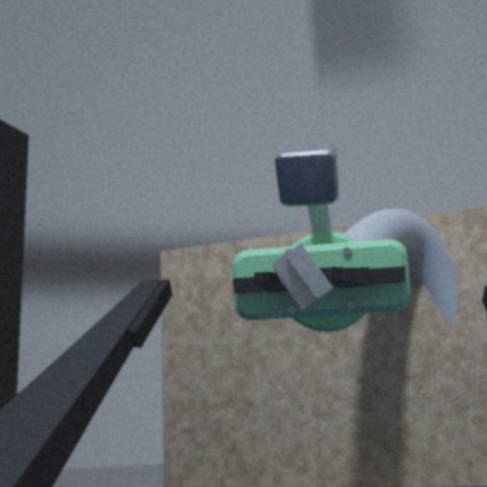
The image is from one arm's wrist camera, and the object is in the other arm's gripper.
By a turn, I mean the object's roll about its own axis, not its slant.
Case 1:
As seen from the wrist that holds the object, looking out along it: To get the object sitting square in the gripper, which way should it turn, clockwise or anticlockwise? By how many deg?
32° anticlockwise
